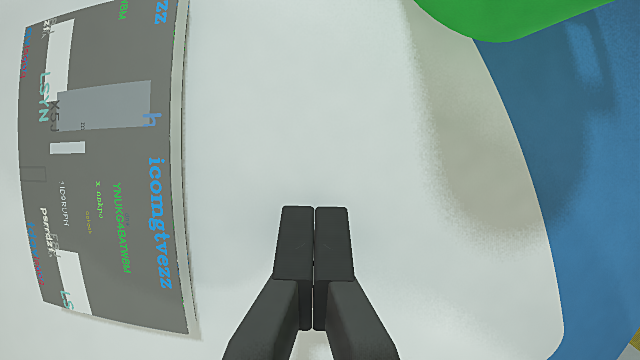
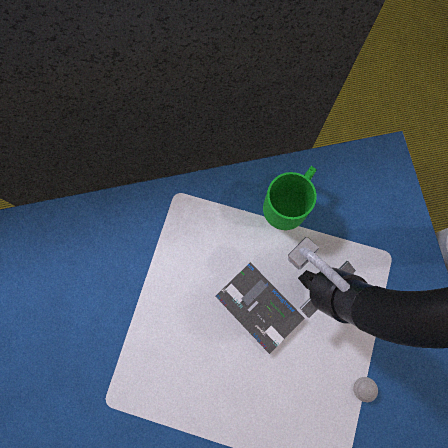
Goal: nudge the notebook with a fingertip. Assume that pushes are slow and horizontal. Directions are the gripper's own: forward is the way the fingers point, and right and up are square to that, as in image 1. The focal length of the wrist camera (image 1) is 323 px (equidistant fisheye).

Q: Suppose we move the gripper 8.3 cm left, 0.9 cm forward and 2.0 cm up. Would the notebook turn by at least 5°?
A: No.

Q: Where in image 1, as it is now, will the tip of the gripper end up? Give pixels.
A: (106, 169)

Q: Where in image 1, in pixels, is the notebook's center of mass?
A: (88, 168)
